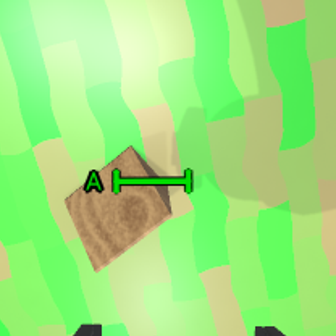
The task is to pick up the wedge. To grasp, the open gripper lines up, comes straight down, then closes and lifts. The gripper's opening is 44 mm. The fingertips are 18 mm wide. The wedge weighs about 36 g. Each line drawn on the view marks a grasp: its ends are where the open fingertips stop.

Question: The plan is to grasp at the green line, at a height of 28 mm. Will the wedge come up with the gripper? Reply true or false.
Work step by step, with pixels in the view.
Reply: Open fingertips: [116, 181] and [188, 181]
Way in: clear.
The fingers overlap it by 12 mm from their tips.
They meet a corner or a slope.
That's too steep for friction to hold.
Answer: false
